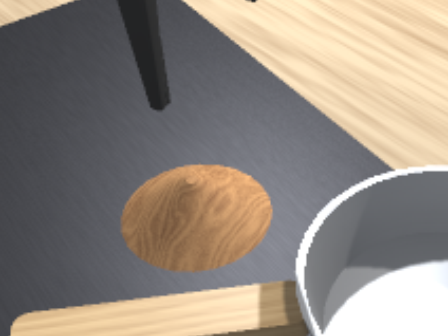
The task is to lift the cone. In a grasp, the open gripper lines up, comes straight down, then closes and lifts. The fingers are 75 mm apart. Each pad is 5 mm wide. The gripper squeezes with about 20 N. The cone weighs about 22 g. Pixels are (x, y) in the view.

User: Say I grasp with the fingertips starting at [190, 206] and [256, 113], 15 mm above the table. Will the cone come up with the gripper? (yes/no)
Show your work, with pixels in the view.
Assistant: Way in: a finger hits the cone at [184, 198].
Answer: no
